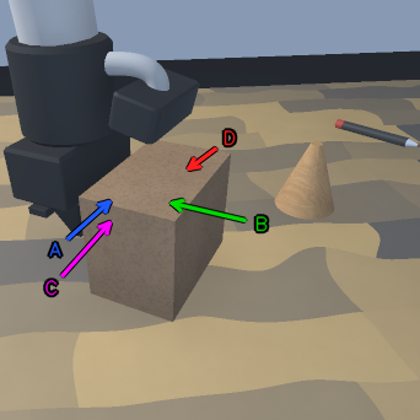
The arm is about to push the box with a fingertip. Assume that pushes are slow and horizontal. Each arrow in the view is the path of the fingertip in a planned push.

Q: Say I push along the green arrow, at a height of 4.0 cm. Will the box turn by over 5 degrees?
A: Yes
